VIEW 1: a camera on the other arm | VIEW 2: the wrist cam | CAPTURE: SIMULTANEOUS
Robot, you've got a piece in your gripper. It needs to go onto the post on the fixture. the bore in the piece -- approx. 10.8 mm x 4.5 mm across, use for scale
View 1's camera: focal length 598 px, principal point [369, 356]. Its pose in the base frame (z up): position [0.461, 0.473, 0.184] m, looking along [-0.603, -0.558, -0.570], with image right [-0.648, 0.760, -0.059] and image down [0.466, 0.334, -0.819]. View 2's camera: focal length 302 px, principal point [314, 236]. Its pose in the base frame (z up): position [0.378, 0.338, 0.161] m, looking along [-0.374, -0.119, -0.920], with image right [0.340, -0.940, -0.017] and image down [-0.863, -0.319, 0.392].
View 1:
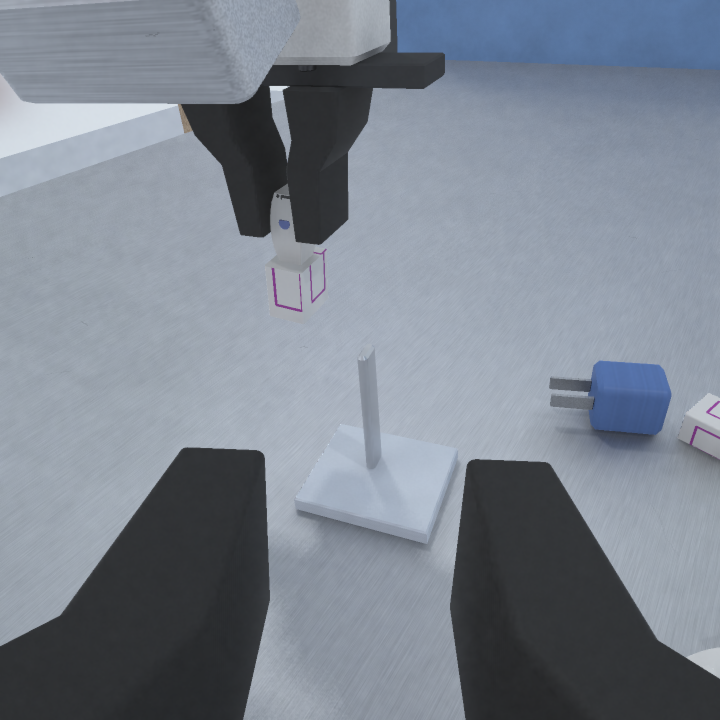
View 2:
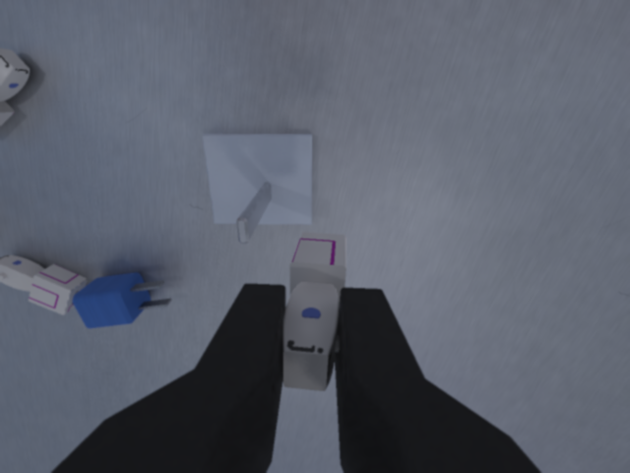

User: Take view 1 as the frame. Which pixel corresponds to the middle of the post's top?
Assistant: [365, 350]
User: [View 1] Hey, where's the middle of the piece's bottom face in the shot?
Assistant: [299, 306]
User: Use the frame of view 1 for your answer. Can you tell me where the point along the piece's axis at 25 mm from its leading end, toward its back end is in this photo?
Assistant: [295, 245]
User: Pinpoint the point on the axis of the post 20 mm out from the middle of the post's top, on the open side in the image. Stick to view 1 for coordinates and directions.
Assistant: [362, 301]
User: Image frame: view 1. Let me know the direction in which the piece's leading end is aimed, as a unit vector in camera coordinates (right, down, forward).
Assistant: [-0.01, 0.81, 0.59]
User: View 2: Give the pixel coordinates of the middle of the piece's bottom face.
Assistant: [322, 262]
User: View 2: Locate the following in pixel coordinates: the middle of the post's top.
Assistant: [242, 231]
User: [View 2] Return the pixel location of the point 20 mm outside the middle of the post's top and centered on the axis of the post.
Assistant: [225, 257]
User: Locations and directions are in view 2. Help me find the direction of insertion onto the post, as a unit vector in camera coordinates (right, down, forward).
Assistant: [0.02, -0.39, 0.92]
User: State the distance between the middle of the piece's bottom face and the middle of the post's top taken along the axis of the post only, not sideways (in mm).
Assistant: 10.2 mm
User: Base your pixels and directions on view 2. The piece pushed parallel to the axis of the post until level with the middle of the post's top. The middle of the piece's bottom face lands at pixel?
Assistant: [321, 248]
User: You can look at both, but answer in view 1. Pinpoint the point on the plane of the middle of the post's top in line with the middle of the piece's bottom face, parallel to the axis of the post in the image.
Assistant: [303, 329]
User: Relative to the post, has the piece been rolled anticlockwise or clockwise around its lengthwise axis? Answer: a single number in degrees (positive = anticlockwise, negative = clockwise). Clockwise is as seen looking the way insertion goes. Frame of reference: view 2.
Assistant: -1.9
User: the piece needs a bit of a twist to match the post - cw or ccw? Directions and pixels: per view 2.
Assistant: ccw
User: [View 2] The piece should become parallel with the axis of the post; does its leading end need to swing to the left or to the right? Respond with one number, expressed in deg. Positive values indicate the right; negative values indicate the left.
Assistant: -4.2
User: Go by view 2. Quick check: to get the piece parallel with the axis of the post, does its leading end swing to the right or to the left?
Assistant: Left
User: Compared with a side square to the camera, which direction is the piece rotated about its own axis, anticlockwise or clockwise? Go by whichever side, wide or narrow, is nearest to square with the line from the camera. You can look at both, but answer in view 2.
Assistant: Anticlockwise
